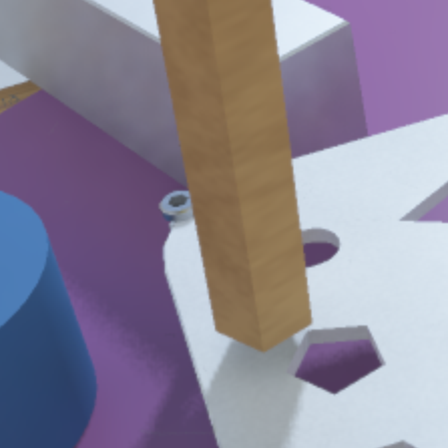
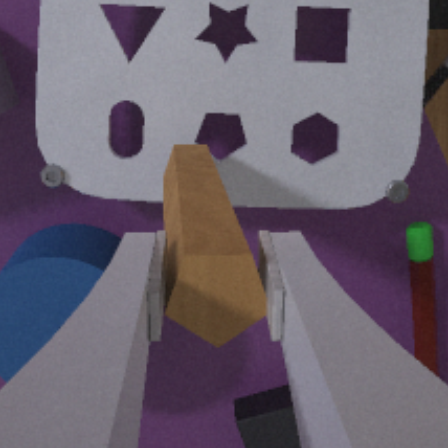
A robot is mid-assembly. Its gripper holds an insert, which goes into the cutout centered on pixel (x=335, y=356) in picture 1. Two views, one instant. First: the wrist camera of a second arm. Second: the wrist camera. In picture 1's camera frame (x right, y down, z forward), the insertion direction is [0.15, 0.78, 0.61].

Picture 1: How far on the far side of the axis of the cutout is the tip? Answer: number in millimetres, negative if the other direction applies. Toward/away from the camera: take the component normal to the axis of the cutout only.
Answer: 6.8
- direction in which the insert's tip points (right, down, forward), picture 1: [0.09, 0.77, 0.63]
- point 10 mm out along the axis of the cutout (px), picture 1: (325, 304)
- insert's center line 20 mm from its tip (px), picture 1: (247, 209)
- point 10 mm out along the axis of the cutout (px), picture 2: (222, 143)
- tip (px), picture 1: (264, 316)
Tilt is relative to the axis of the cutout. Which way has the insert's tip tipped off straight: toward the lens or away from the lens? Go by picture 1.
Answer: Away from the lens, by 2°.
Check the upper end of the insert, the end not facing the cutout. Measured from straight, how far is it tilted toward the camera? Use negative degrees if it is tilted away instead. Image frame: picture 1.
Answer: 2°
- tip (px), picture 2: (190, 166)
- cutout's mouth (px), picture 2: (221, 135)
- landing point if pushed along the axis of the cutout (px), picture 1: (269, 338)
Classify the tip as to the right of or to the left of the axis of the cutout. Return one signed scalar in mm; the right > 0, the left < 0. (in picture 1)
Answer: -8.8
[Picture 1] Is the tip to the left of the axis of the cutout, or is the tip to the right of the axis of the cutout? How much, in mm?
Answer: 8.8 mm left
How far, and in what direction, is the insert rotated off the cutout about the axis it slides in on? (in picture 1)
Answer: 3 degrees counterclockwise
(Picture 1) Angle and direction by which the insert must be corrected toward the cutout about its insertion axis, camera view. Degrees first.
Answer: 3° clockwise
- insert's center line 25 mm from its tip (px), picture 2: (194, 186)
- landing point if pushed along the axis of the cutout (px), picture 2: (190, 163)
